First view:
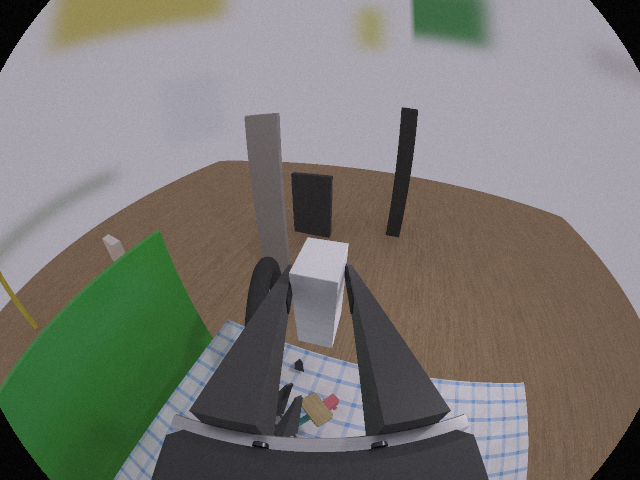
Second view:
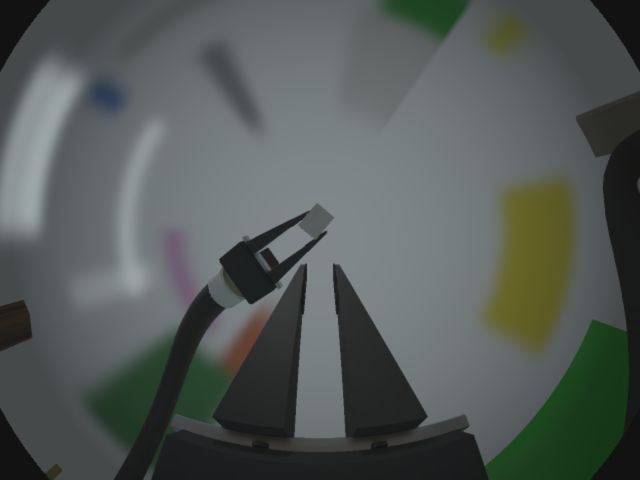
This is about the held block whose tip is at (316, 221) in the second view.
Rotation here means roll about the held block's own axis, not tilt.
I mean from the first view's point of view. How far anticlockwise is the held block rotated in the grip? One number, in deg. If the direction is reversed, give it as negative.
-15
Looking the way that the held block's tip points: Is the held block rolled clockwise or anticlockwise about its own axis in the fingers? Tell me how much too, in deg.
Clockwise, 15°
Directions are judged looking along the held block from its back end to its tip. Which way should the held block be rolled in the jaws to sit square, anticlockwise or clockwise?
Anticlockwise
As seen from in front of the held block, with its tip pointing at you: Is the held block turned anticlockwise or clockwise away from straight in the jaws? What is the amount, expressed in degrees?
Anticlockwise, 15°
